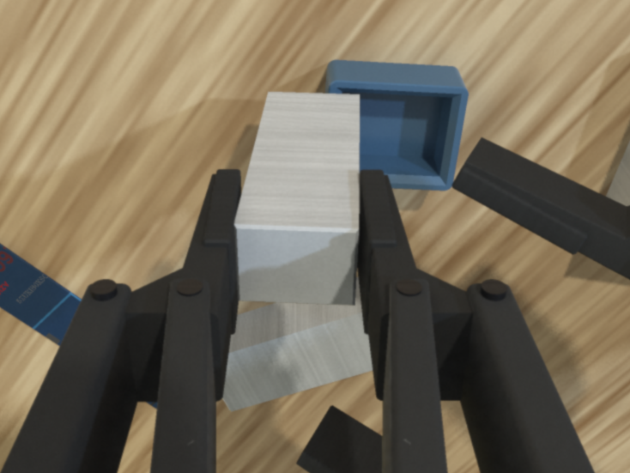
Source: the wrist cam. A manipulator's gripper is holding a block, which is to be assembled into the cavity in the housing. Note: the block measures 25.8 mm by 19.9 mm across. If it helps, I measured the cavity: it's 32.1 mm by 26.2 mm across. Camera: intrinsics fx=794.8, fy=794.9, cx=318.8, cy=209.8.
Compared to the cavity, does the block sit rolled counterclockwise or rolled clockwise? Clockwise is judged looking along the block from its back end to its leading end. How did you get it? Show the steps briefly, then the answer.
Across its leading end, its midline runs from (271, 122) to (356, 125)
Matched to the cavity, that would run from (271, 121) to (355, 127)
So it's rolled about 3° counterclockwise
Answer: counterclockwise

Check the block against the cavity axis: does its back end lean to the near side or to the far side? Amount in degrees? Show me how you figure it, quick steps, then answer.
If it were straight, the block would be seen about 25° from end-on
It's seen about 25° from end-on
Its back end leans 25 - 25 = 0°
Answer: 0 deg

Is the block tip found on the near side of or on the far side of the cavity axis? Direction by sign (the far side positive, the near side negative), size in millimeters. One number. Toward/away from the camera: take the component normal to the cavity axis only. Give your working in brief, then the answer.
Leading end at (313, 124), cavity at (393, 138)
Gap along the axis ≈ 2.0 mm
Pushed straight in, it lands at (313, 121)
Its miss has a component of 27.4 px to the near side
Scale that way ≈ 3.08 px/mm
Offset = 27.4 / 3.08 = 8.9 mm
Answer: -8.9
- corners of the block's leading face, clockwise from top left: (270, 92), (357, 95), (354, 154), (271, 151)
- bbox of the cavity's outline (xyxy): [335, 94, 453, 179]
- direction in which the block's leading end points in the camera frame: [0.05, -0.52, 0.86]
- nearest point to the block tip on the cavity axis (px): (393, 141)
